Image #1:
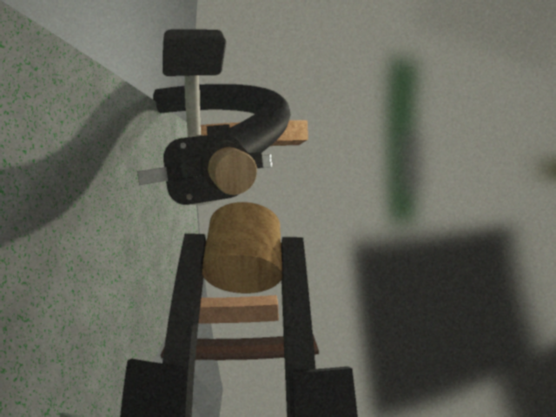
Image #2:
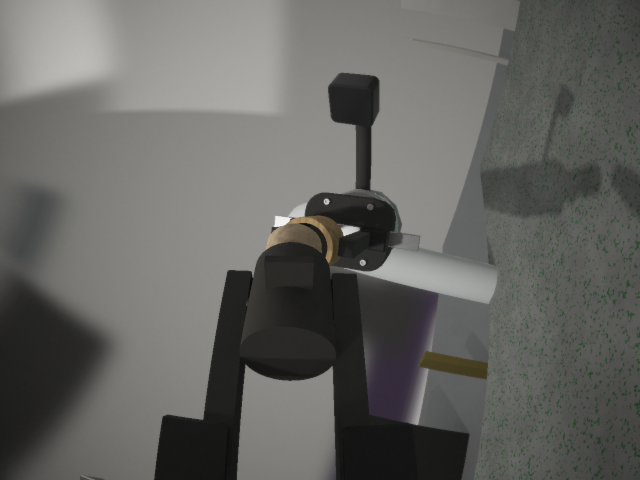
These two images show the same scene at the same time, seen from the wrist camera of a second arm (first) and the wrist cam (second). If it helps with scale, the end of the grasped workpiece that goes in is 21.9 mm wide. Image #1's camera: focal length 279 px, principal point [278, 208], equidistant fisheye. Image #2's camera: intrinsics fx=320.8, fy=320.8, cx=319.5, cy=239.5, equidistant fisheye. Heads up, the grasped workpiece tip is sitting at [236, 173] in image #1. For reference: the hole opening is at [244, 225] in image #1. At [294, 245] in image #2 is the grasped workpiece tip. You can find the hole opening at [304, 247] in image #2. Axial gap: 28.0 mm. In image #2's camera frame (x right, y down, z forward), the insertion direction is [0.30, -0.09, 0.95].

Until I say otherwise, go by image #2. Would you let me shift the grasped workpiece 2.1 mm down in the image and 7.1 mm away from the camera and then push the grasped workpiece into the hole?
Not yet. Swing the grasped workpiece's back end 34° up in the image and 8° away from the camera, pivoting on its tip. Then make that move, and push it straight in.
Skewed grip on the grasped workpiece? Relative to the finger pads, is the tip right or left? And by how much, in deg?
0°
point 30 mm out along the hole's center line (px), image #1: [247, 178]
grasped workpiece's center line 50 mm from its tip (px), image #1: [216, 158]
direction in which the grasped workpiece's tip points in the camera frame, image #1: [0.40, 0.31, -0.86]
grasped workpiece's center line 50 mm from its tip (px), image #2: [288, 346]
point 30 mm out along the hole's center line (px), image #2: [278, 255]
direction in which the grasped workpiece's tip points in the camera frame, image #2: [-0.02, -0.57, 0.82]
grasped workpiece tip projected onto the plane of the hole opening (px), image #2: [315, 239]
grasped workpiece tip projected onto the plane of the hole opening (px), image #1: [231, 217]
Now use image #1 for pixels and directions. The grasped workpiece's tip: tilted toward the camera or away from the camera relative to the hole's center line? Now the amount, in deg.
toward, 30°
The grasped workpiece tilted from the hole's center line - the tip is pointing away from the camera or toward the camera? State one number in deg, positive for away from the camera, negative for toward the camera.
-30
